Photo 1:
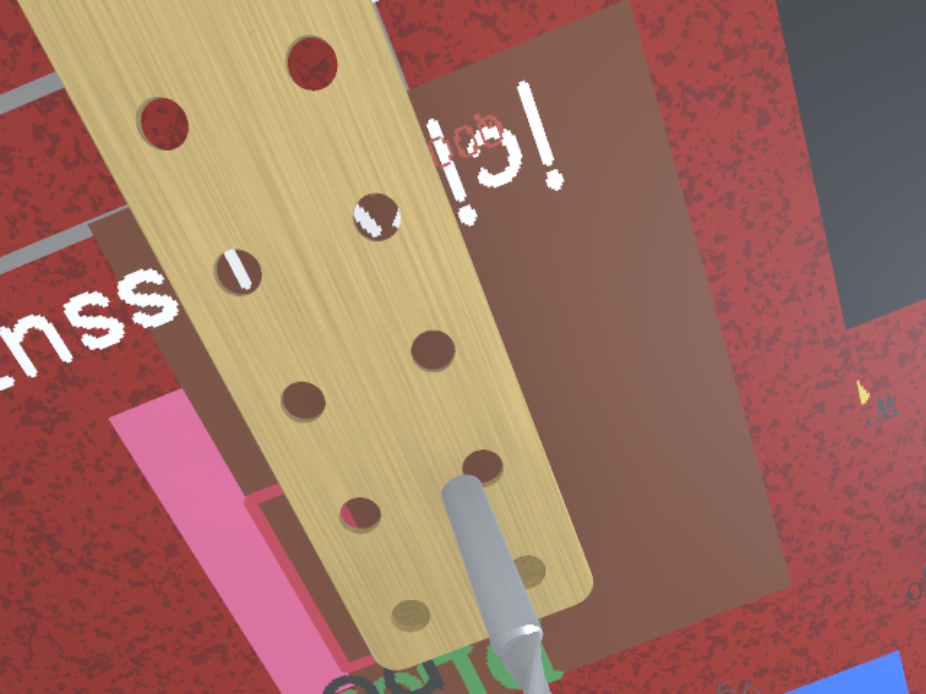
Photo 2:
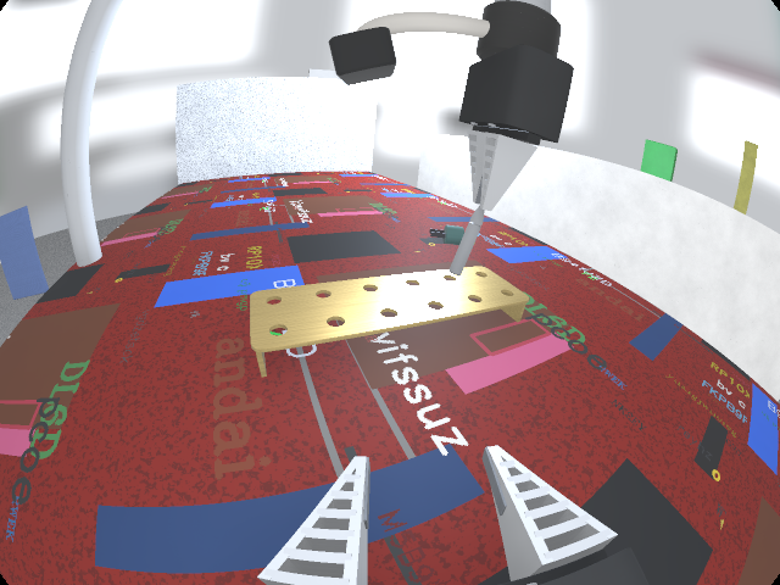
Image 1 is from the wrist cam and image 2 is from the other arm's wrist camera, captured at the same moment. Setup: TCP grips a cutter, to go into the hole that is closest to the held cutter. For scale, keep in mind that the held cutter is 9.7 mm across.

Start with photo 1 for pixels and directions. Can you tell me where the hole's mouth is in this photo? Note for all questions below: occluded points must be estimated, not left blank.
[482, 468]
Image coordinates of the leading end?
[460, 487]
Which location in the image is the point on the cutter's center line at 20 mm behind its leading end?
[486, 556]
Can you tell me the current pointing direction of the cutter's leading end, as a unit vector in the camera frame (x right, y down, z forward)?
[-0.29, -0.54, 0.80]
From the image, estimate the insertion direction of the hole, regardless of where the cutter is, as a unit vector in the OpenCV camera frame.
[-0.08, -0.28, 0.96]
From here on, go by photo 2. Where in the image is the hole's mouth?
[449, 278]
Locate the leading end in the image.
[454, 273]
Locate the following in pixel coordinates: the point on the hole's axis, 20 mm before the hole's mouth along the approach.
[454, 254]
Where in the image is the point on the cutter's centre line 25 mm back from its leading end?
[467, 242]
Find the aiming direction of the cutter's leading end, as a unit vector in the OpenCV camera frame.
[-0.36, 0.90, 0.24]
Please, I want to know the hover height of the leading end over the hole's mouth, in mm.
6.6
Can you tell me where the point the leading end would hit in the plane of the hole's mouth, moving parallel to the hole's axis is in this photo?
[452, 281]
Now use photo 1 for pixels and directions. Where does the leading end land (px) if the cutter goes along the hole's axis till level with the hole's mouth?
[458, 473]
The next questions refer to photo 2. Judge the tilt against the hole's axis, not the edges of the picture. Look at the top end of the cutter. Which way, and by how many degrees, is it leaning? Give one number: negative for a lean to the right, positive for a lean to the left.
-12.6°
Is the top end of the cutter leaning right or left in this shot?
Right.
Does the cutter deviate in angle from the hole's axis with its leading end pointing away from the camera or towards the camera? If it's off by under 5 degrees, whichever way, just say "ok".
towards
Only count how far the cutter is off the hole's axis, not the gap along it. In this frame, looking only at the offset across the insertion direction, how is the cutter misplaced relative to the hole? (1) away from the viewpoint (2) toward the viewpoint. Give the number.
2
